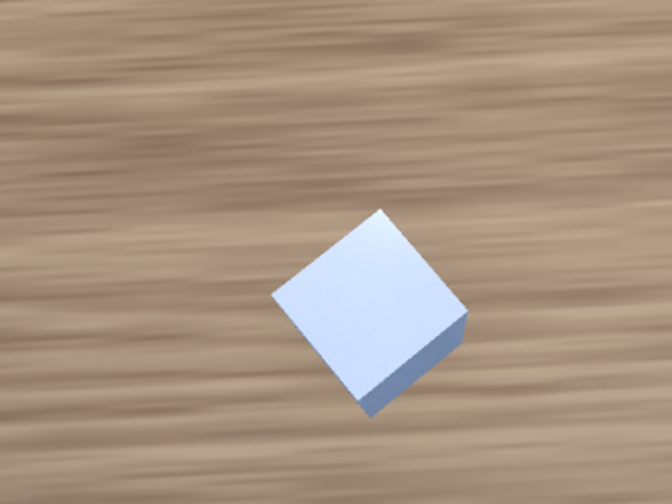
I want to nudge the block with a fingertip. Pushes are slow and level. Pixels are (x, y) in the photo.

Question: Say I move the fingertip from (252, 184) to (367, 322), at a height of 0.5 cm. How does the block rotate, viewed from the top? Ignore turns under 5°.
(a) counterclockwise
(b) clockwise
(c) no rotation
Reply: c
